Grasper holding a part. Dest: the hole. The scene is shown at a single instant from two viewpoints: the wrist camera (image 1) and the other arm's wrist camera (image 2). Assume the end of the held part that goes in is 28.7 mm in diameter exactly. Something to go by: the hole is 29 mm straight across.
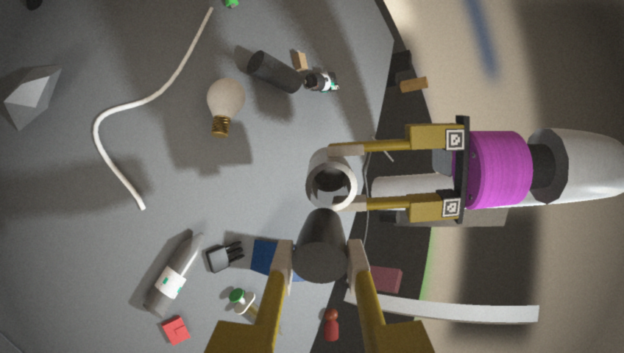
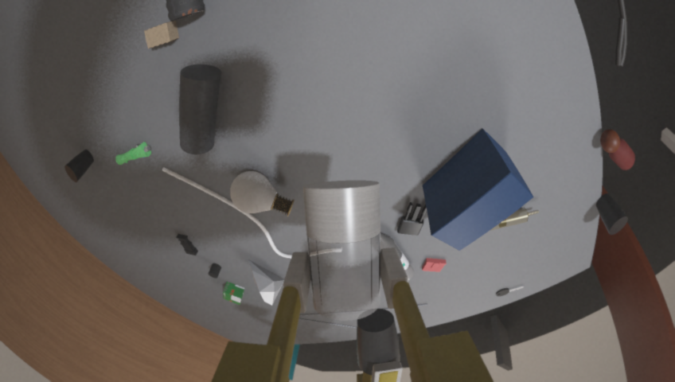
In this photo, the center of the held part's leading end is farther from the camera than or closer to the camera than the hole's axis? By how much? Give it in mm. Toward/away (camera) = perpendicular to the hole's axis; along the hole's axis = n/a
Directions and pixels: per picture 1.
17.8 mm farther
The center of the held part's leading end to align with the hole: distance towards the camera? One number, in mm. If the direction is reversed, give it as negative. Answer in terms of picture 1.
17.8
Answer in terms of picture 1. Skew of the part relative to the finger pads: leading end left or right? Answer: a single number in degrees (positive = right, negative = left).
4
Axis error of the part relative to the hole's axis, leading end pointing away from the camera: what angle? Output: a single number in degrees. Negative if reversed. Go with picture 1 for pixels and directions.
-5
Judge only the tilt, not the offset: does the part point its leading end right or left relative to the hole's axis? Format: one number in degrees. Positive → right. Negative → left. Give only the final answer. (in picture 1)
4
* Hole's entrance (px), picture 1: (331, 187)
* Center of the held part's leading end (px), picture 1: (323, 223)
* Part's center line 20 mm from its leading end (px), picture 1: (321, 240)
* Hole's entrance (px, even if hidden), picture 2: (346, 301)
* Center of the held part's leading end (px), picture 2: (375, 319)
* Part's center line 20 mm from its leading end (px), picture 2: (377, 340)
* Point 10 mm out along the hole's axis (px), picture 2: (347, 315)
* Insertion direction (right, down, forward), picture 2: [-0.05, -0.99, -0.13]
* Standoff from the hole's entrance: 20.3 mm
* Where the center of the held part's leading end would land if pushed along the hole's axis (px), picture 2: (375, 292)
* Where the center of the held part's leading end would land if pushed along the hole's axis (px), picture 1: (323, 210)
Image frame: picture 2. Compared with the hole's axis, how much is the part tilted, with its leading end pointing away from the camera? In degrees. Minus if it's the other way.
-5
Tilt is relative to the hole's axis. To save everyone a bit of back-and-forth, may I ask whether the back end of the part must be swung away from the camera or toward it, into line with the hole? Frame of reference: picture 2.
Toward
